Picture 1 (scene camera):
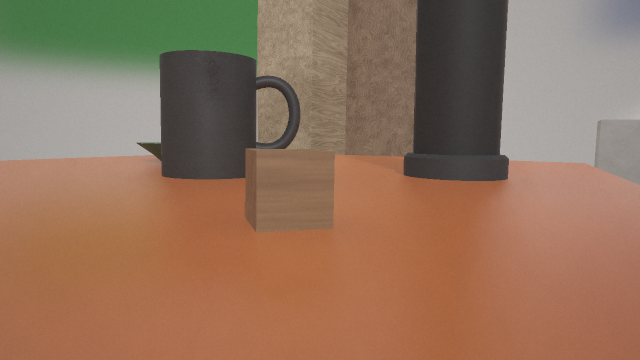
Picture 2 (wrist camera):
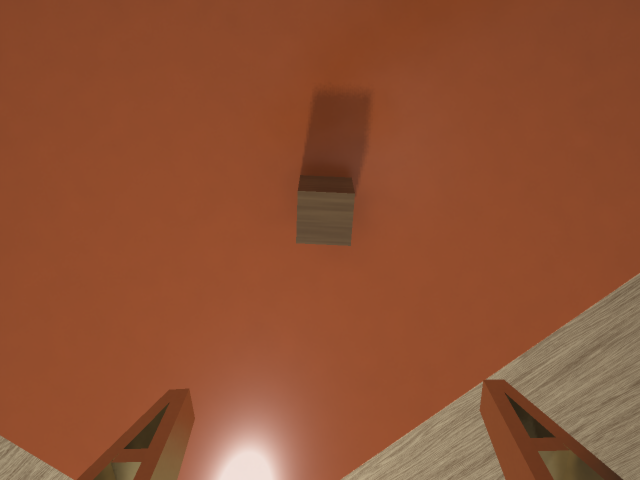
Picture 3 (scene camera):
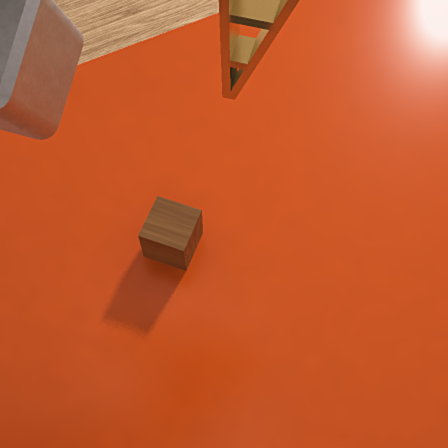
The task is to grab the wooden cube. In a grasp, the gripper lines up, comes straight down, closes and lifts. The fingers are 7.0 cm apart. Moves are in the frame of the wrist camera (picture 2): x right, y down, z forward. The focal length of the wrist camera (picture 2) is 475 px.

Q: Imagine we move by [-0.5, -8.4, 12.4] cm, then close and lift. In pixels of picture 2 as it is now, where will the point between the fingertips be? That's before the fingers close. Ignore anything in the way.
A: [317, 149]

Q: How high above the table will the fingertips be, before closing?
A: 0.9 cm

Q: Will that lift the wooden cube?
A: No.
